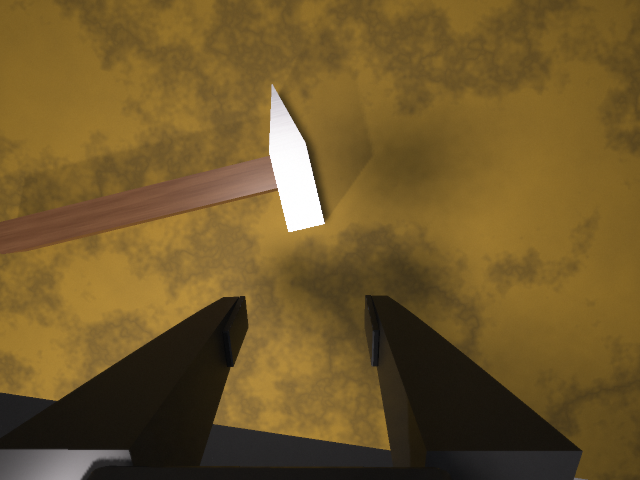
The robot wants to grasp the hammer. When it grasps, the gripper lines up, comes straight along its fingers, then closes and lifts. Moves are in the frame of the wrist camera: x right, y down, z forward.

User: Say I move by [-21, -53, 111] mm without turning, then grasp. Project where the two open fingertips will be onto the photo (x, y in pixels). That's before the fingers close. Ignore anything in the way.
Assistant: [251, 209] and [316, 208]

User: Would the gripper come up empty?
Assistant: Yes.

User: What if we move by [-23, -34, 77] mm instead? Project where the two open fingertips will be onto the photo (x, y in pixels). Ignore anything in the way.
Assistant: [237, 234] and [312, 233]

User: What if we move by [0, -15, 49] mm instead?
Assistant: [265, 266] and [353, 265]

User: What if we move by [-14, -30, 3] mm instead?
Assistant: [215, 238] and [330, 237]

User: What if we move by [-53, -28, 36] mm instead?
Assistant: [160, 243] and [253, 242]
